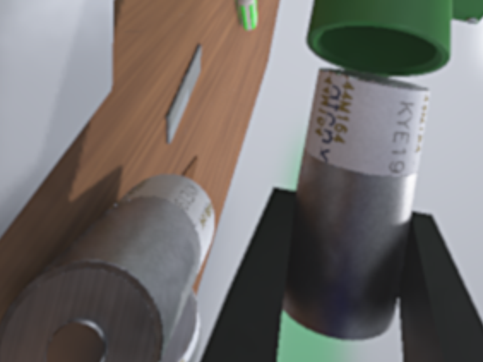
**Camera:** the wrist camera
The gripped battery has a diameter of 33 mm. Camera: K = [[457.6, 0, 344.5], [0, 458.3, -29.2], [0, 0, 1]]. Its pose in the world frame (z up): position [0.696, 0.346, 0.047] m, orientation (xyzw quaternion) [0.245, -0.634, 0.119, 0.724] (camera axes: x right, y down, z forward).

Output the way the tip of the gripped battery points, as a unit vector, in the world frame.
[0.38, -0.93, -0.01]
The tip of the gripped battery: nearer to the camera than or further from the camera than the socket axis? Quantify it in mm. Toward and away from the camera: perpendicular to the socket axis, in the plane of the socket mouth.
Further, 4.2 mm
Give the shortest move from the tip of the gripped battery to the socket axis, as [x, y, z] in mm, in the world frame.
[4.1, 0.0, -0.8]
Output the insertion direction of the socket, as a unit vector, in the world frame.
[0.00, -1.00, 0.00]
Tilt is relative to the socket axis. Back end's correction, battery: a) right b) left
a
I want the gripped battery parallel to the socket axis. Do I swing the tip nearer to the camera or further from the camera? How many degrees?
Further, 22 degrees
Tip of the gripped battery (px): (373, 77)
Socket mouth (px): (376, 53)
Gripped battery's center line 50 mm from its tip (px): (342, 258)
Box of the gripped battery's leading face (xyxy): [319, 66, 429, 89]
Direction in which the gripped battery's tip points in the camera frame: [0.18, -0.97, 0.15]
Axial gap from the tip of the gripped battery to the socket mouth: 6.1 mm
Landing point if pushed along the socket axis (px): (375, 58)
